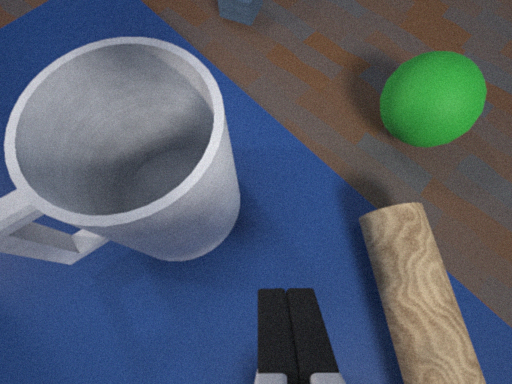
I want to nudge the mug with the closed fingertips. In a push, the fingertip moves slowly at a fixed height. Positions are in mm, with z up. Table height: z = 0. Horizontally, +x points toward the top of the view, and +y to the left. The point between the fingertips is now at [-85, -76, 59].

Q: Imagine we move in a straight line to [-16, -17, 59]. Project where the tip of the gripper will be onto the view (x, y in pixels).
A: [152, 151]

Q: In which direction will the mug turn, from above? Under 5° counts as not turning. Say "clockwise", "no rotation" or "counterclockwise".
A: counterclockwise

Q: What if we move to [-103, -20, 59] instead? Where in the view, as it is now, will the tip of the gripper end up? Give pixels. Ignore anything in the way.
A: [133, 362]
